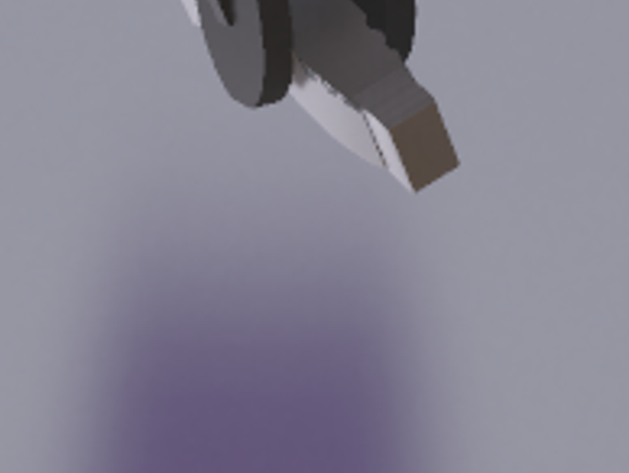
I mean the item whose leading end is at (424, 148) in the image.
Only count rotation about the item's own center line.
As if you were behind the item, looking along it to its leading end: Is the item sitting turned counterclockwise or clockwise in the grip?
Clockwise
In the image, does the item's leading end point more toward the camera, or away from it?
Toward
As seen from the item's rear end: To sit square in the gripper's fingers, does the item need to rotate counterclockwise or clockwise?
Counterclockwise
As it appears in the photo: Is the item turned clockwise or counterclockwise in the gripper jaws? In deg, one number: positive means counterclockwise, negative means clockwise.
19
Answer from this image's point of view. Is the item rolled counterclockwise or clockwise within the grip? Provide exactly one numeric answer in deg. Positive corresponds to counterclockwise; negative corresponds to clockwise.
19
